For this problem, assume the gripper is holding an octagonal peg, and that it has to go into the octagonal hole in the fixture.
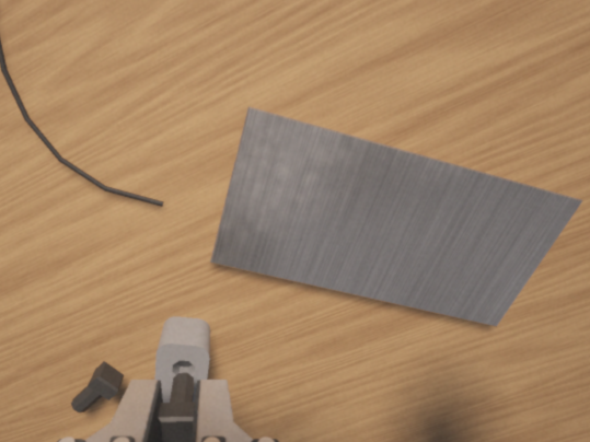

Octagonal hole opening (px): (183,369)
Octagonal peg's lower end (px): (183,380)
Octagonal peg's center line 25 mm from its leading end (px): (178,427)
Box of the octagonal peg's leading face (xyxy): [173, 372, 194, 388]
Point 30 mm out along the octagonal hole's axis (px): (175,424)
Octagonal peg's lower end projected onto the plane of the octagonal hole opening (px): (185,369)
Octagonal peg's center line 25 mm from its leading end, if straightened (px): (177,428)
